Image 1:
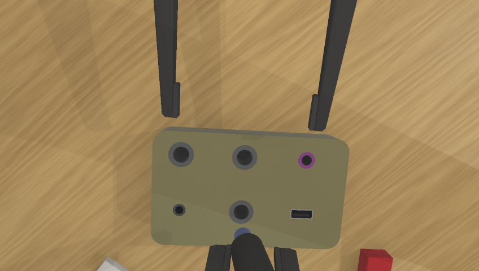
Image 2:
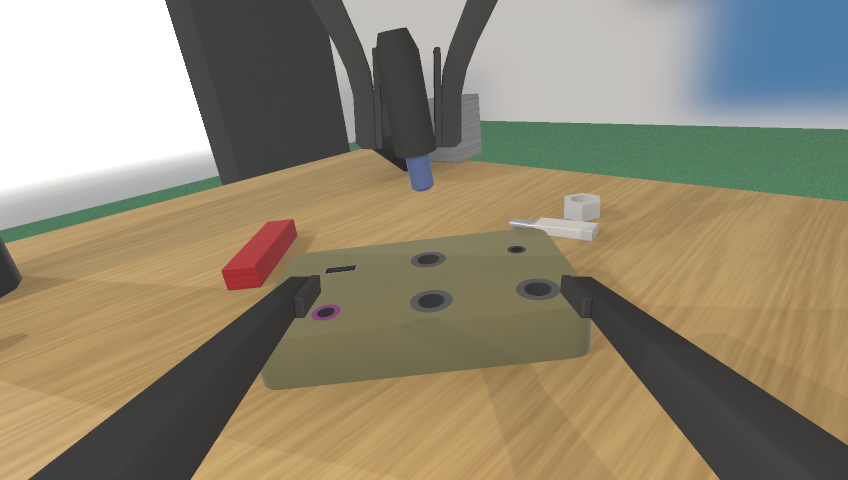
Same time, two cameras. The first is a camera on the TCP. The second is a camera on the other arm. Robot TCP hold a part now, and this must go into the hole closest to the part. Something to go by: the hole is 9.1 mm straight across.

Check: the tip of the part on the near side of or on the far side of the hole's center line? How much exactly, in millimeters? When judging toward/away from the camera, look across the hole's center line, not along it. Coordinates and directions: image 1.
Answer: Near side, 0.6 mm

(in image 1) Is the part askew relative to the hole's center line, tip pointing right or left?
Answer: Left

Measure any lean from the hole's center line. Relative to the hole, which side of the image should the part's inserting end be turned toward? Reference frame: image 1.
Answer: Right
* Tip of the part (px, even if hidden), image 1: (242, 234)
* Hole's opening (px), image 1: (241, 212)
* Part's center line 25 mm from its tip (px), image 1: (251, 261)
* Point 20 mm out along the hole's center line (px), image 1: (243, 226)
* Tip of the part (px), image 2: (423, 188)
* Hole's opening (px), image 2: (428, 259)
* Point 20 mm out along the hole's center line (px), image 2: (422, 213)
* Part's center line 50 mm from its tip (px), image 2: (394, 44)
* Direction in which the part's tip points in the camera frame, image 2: [0.19, 0.89, 0.41]
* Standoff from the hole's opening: 29.6 mm
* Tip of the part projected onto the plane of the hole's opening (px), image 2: (431, 259)
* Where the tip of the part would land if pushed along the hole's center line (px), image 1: (238, 211)
